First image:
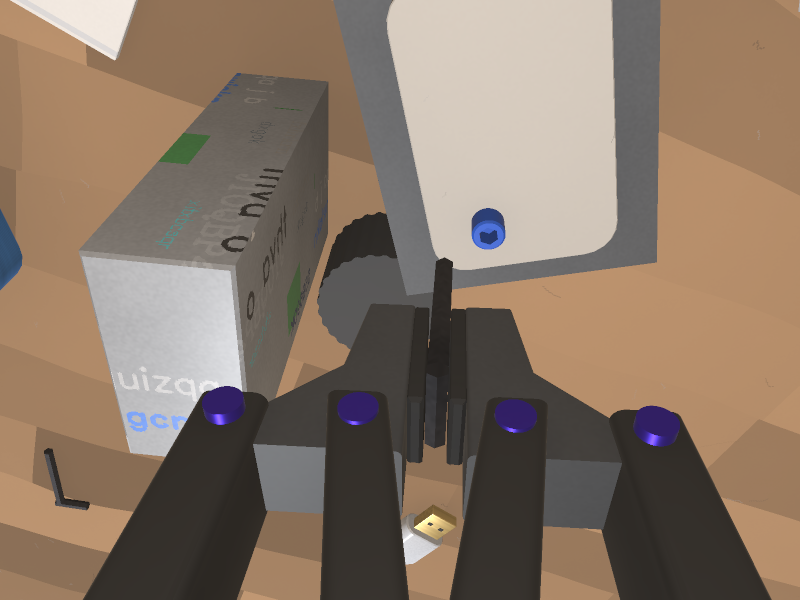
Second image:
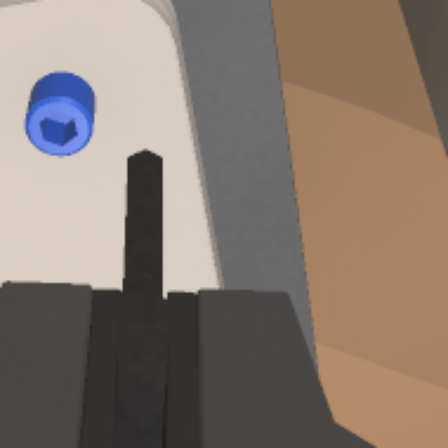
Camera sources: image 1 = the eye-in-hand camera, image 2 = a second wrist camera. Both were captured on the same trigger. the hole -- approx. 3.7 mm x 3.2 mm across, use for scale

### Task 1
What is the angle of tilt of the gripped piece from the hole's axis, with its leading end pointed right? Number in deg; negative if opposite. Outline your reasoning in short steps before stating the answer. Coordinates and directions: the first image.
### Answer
Leading end at (444, 265)
30 mm back along its center line: (437, 371)
If it were straight, that would be at (440, 381)
The difference has a component of 2.0 px left
At about 7.25 px/mm, that's 2.0 / 7.25 = 0.3 mm
Its rear end leans asin(0.3 / 30) = 1° that way, so its leading end points right
Final answer: 1

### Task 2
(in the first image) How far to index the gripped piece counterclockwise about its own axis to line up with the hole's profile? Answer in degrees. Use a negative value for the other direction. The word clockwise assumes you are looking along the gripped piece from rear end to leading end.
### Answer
12

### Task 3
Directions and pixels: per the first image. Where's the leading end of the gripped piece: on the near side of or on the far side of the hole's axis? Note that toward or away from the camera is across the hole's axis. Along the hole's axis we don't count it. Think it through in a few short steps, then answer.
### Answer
The first image: leading end at (444, 265), hole at (488, 236)
The second image: leading end at (145, 164), hole at (58, 128)
Let g be the gap along the axis, d the offset away from the first image's camera, and s the offset to the right in the first image
s ≈ -8.0 mm
In the first image it looks 4.4 mm out along the axis: 0.5 g + 0.86 d + 0.06 s = 4.4
In the second image it looks 1.8 mm out along the axis: 0.5 g - 0.85 d + 0.18 s = 1.8
Solving: g = 8.1 mm, d = 1.0 mm
Final answer: Far side

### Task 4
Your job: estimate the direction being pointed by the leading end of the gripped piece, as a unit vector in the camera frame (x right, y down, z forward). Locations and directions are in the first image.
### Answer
[0.08, -0.54, 0.84]

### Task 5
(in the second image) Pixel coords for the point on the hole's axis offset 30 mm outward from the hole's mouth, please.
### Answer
(27, 334)

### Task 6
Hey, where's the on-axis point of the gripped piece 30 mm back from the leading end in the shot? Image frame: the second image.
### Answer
(140, 416)

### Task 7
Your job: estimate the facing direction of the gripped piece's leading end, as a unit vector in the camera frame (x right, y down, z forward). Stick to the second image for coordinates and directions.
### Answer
[0.05, -0.63, 0.77]

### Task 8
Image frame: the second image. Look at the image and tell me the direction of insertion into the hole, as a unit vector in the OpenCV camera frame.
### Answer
[0.07, -0.59, 0.81]

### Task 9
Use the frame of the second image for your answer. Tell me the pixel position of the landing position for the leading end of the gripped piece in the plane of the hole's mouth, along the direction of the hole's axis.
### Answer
(147, 117)

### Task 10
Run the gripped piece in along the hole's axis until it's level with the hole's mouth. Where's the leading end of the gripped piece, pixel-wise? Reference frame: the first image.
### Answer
(445, 241)
